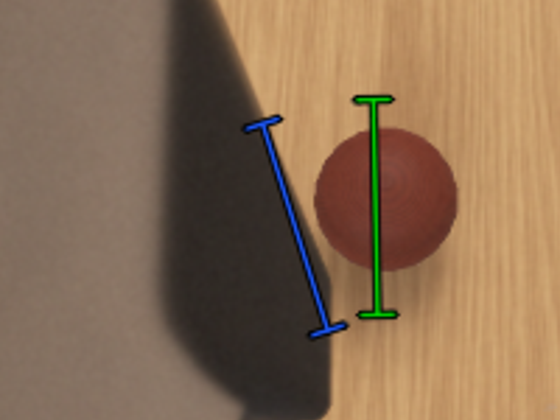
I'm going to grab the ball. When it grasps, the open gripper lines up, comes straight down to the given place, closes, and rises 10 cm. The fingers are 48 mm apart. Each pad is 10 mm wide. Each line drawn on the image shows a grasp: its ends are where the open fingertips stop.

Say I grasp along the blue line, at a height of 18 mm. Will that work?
No.
